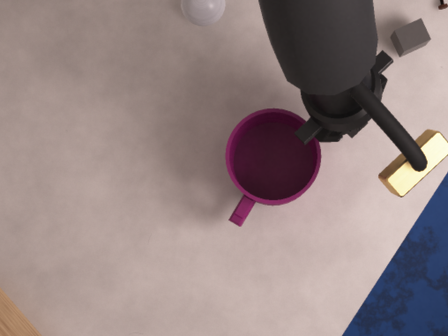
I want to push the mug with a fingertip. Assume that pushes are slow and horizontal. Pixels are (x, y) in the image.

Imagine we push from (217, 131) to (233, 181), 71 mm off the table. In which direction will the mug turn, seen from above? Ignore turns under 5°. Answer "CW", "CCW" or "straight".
CCW
